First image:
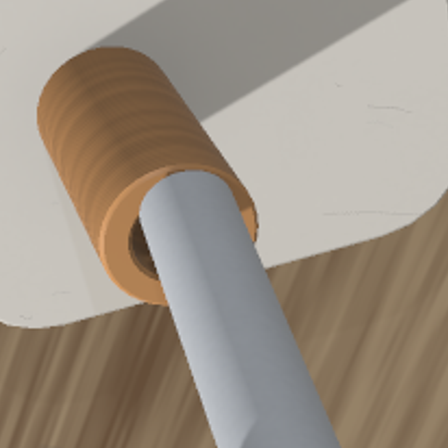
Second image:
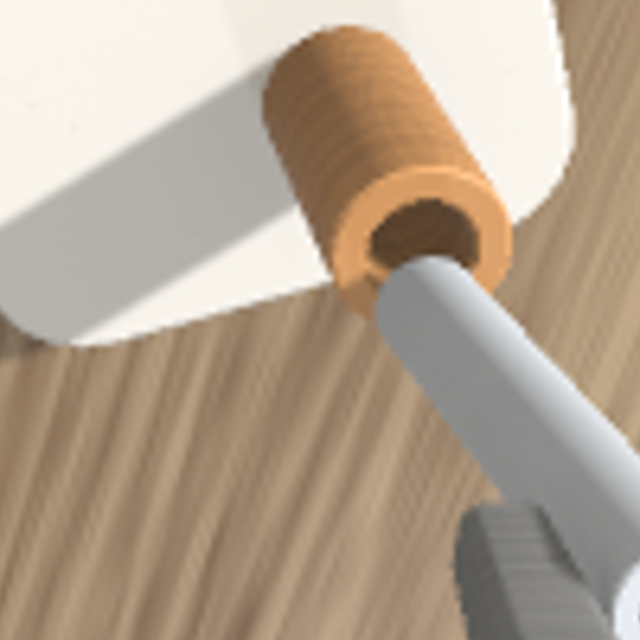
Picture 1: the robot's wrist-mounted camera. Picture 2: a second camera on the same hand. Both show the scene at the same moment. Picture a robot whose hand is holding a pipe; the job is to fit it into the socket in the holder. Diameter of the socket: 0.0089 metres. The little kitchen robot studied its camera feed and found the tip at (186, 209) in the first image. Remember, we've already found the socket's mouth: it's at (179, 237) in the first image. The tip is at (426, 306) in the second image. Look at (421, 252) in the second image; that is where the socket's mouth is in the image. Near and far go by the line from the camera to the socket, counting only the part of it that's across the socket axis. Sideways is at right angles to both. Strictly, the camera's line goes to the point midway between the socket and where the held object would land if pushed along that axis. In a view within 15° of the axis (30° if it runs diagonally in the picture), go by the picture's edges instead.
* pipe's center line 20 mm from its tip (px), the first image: (237, 341)
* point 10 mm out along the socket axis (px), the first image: (208, 286)
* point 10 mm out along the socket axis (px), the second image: (452, 310)
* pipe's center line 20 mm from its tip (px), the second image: (505, 399)
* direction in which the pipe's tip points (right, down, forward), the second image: [-0.03, -0.32, 0.95]
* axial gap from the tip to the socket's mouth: 2 mm
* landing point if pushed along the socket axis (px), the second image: (420, 294)
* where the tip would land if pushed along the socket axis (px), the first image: (180, 199)
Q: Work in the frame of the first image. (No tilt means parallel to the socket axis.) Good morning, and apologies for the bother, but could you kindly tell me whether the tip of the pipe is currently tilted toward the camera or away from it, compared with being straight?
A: Toward
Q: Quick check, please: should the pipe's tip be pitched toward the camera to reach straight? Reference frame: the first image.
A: No
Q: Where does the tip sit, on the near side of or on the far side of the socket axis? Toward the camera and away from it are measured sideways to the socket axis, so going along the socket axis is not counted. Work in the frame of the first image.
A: near side
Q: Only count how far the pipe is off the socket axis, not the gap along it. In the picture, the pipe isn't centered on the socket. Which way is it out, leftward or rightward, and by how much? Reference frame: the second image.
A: Leftward, 2 mm
